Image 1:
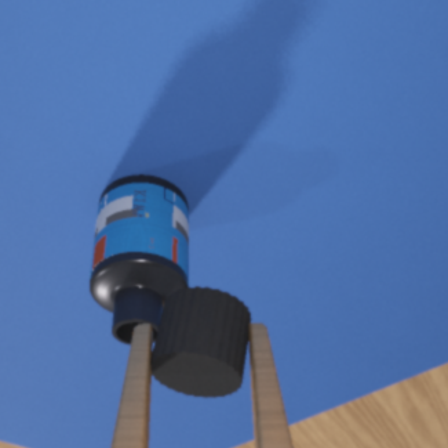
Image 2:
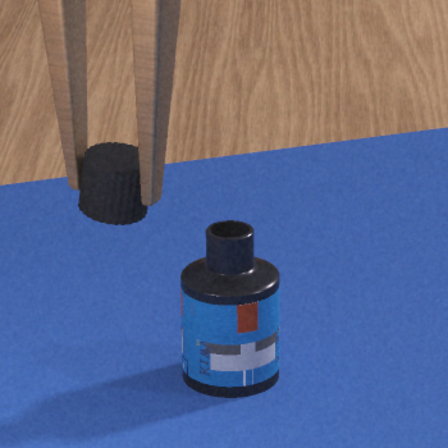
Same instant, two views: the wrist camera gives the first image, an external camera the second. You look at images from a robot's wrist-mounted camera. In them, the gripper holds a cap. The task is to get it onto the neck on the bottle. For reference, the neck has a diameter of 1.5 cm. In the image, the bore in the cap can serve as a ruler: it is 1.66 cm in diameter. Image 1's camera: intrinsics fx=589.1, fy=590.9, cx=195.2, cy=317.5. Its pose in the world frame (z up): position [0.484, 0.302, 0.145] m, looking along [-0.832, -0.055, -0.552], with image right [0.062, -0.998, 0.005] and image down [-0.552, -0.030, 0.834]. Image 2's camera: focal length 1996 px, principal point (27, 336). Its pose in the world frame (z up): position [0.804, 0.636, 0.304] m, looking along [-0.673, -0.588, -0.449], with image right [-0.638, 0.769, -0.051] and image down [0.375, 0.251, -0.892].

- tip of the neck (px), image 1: (136, 333)
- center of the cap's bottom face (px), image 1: (207, 313)
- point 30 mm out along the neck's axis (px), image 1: (131, 427)
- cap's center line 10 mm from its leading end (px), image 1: (200, 349)
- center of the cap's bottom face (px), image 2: (112, 208)
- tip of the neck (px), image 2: (229, 229)
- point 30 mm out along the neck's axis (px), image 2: (229, 139)
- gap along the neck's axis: 15.7 mm
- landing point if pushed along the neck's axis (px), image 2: (114, 255)
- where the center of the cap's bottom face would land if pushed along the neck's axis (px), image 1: (206, 261)
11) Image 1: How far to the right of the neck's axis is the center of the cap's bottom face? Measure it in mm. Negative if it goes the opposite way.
18.6
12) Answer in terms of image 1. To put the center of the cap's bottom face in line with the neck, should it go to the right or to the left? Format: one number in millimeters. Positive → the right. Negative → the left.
-18.6
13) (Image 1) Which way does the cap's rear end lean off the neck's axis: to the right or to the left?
left
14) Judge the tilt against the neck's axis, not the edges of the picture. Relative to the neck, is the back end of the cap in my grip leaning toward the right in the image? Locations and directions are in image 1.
No
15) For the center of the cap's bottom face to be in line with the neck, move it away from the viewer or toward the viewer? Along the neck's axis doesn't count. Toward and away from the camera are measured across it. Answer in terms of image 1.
away
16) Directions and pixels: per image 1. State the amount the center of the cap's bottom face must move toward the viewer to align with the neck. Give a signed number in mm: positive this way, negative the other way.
-35.1
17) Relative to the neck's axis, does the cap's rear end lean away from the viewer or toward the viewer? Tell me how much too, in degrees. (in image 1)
1° away
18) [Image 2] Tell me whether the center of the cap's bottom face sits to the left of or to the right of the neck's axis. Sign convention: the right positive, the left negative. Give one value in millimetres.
-35.6
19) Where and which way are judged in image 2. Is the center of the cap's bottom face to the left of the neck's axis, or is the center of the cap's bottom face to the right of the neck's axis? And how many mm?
35.6 mm left
